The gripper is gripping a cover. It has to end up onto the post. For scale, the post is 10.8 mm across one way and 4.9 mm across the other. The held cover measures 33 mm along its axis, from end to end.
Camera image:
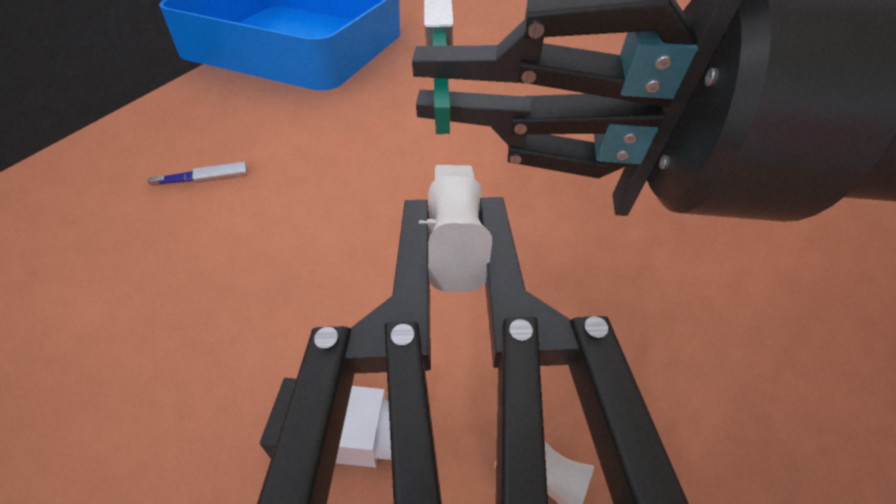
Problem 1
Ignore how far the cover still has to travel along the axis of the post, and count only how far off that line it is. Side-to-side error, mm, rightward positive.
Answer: 2.1 mm

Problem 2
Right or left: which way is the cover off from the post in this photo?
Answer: It's off to the right.

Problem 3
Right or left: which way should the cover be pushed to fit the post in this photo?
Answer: It should be pushed to the left.

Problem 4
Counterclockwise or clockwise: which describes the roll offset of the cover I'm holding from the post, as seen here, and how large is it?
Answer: Clockwise, 4°.

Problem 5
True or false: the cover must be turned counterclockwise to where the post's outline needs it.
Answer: True

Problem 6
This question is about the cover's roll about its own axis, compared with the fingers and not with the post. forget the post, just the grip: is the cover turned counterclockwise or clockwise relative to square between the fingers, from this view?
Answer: clockwise

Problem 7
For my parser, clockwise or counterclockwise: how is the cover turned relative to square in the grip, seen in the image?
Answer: clockwise

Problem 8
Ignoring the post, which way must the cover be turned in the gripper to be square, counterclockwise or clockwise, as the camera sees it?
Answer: It must be turned counterclockwise in the gripper.

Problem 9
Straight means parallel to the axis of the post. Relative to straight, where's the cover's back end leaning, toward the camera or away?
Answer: It's leaning toward the camera.

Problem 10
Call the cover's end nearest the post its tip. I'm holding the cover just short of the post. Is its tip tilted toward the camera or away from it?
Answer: Away from the camera.

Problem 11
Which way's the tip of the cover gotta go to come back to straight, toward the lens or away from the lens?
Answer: Toward
